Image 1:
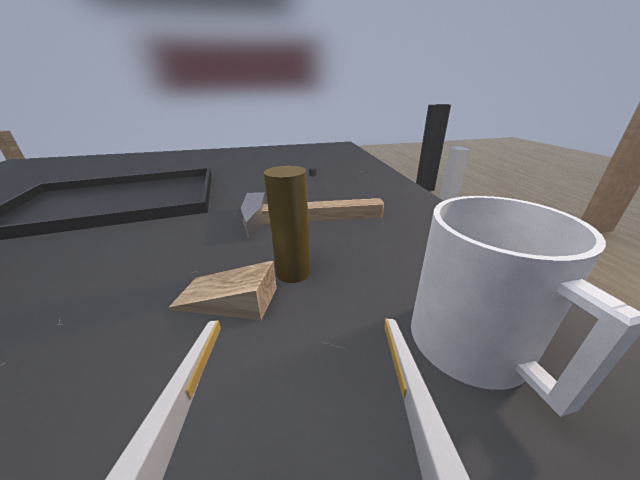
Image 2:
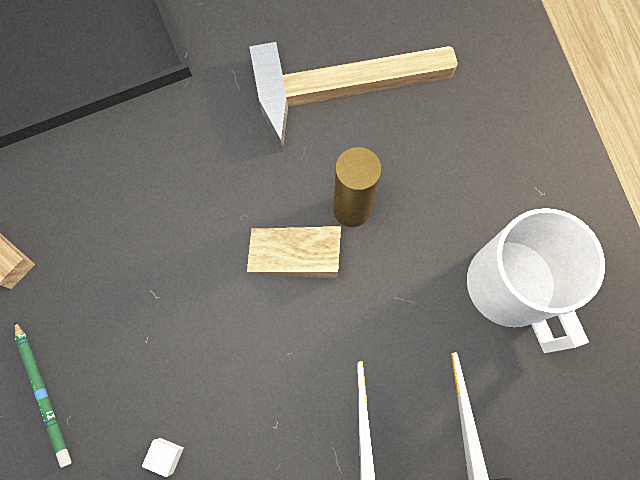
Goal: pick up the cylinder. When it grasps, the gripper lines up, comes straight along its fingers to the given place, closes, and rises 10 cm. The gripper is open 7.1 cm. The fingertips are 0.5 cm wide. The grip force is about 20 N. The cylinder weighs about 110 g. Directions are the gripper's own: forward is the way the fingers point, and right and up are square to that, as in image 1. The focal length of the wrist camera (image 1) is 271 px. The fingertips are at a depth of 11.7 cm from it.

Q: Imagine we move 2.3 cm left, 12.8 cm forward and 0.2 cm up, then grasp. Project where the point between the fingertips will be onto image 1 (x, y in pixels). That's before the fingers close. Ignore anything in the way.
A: [283, 205]

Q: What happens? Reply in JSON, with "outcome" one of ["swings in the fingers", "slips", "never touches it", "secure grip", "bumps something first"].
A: {"outcome": "never touches it"}

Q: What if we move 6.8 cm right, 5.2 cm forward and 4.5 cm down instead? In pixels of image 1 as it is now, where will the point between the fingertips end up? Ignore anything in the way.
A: [410, 311]

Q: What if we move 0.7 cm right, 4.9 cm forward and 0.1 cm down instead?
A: [318, 261]
